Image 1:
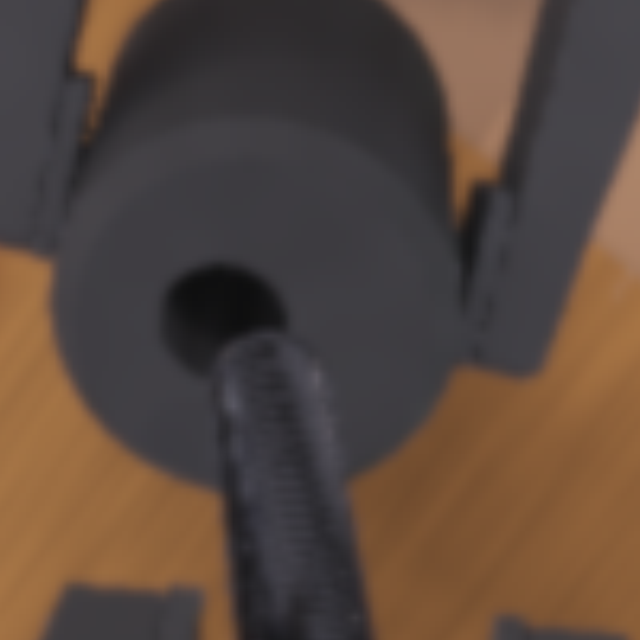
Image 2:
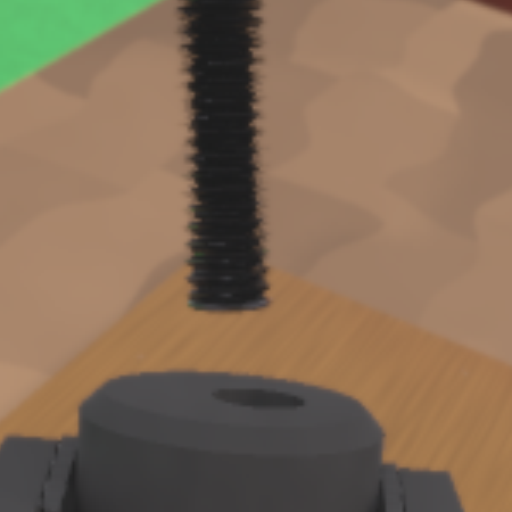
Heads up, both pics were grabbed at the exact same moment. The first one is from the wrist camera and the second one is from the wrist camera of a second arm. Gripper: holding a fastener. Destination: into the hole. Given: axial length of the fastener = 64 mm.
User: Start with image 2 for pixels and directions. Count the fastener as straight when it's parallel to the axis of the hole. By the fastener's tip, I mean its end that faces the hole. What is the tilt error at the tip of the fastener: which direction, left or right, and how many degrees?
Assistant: Right, 6.1°
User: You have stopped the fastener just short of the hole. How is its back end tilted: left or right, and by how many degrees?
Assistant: Left, 6.1°
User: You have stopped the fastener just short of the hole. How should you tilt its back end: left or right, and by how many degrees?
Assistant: Right, 6.1°
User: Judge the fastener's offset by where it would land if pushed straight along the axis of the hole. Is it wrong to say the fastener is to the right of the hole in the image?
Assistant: Yes
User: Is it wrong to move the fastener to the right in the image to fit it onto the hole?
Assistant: No
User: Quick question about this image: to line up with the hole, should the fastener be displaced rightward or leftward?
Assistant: It should be displaced rightward.
